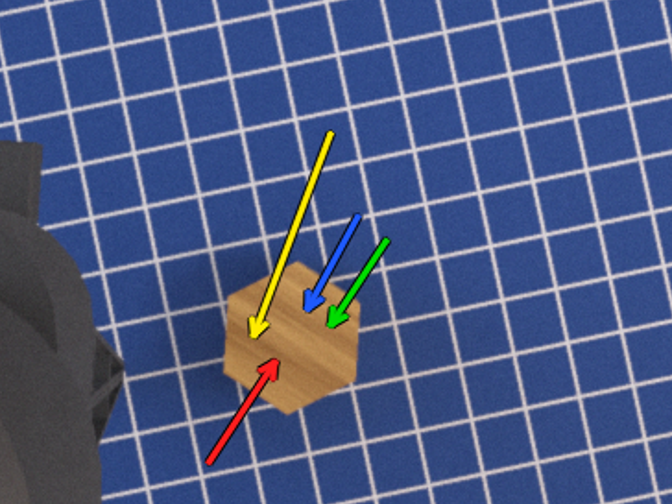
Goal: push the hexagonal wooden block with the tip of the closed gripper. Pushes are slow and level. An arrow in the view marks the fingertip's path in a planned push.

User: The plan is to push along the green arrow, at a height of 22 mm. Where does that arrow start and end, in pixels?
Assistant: From (386, 240) to (331, 324)

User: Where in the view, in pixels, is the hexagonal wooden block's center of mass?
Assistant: (293, 333)

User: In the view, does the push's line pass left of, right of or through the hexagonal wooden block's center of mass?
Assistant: Right of it

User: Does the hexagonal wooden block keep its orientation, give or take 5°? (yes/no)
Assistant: no
